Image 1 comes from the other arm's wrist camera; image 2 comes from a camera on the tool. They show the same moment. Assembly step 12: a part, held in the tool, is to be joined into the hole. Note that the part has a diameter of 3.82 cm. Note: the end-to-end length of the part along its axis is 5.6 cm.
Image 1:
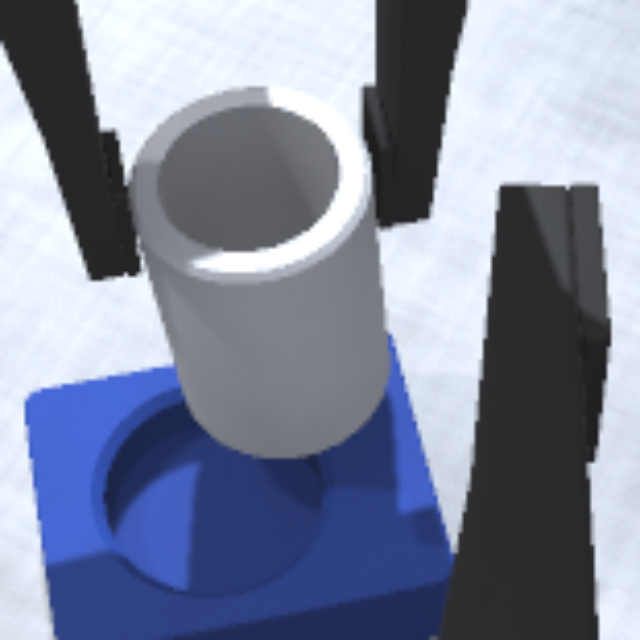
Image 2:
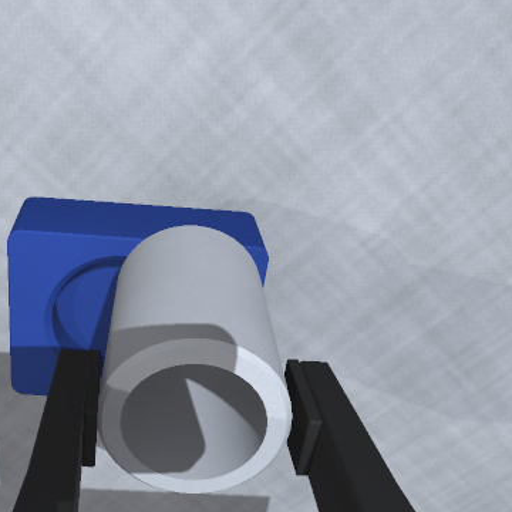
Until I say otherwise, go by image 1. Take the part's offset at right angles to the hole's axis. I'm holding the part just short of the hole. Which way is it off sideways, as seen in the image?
Right.
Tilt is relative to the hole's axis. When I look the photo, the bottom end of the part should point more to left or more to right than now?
left
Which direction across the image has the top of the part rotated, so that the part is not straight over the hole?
Left
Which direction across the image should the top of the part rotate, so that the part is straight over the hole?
Right
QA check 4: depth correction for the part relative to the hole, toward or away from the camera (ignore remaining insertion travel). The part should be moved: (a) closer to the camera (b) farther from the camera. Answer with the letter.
a
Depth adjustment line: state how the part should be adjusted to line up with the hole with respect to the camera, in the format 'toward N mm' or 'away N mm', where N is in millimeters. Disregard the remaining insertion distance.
toward 17.2 mm
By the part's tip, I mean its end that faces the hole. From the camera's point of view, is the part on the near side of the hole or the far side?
The far side.
